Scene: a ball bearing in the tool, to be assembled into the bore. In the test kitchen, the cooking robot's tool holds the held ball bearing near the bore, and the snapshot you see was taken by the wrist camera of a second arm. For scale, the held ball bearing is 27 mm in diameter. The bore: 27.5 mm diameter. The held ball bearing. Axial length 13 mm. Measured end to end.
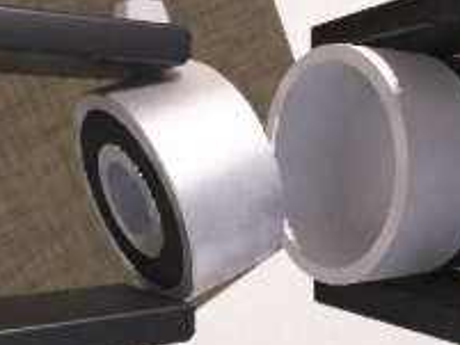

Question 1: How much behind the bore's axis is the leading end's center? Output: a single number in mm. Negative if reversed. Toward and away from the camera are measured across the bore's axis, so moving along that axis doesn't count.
6
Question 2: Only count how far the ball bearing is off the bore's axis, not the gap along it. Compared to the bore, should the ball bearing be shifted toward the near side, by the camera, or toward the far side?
Toward the near side, 6 mm.
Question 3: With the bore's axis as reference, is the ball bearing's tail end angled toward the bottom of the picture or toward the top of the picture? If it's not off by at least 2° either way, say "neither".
down
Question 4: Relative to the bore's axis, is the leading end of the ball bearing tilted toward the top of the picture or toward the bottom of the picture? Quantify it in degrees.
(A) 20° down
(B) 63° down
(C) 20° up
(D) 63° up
C
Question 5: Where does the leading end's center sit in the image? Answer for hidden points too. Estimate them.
(218, 163)
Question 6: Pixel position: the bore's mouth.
(326, 164)
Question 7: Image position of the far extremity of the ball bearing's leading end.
(171, 164)
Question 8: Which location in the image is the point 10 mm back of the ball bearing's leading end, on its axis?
(148, 193)
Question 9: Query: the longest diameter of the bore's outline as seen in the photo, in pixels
209 px
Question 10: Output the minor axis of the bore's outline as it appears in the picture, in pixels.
125 px
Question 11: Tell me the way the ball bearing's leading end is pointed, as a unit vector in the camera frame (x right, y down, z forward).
[0.73, -0.36, 0.57]
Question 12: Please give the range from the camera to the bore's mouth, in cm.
9.9 cm
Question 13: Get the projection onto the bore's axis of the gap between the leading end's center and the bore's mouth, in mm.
13 mm
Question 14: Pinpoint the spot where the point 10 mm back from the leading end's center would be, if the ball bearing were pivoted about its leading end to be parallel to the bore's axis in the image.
(143, 164)
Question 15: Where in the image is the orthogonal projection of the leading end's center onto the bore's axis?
(240, 165)
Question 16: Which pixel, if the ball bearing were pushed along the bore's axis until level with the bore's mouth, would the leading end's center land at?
(302, 162)
